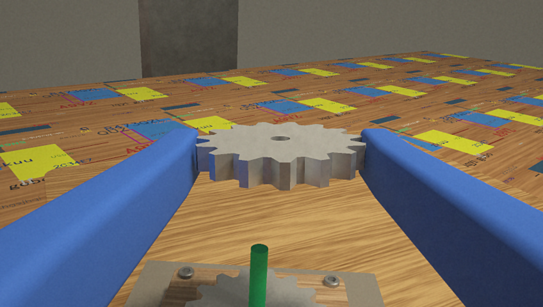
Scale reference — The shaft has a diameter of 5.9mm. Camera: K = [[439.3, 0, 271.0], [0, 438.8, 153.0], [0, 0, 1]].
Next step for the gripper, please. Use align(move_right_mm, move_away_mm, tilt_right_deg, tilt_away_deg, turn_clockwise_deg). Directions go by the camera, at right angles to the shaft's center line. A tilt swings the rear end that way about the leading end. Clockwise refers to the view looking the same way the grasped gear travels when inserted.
align(-4.9, 0.1, 3, -5, 0)
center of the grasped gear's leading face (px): x=279, y=161
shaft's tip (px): x=259, y=248
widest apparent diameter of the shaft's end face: 18 px
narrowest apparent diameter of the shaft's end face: 10 px
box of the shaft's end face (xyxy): [250, 243, 268, 253]
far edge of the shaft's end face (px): x=259, y=243
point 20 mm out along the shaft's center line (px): x=262, y=193
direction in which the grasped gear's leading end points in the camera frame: [0.00, 0.96, 0.27]
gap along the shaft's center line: 31 mm
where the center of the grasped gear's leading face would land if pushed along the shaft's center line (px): x=274, y=249
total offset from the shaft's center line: 5 mm
